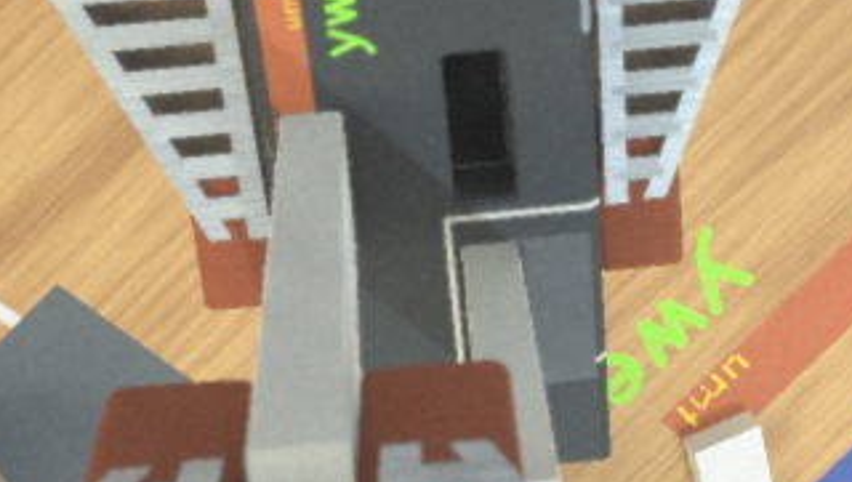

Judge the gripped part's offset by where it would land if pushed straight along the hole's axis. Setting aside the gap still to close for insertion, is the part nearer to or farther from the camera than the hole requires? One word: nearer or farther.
farther

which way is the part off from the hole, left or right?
left

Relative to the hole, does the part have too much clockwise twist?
Yes.

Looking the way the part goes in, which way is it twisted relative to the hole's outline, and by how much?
Clockwise, 2°

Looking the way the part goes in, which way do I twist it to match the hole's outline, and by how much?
Counterclockwise, 2°

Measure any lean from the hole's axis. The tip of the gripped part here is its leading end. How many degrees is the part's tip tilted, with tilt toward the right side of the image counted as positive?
-3°

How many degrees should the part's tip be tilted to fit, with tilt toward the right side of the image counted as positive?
3°

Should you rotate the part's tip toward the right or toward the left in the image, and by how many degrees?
Toward the right, 3°
